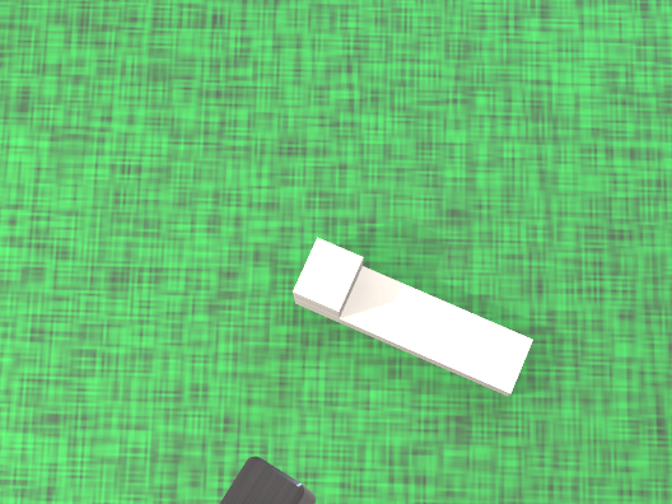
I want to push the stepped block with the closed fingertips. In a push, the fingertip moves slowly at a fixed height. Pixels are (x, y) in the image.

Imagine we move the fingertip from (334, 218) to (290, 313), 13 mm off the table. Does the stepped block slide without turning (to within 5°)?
No.
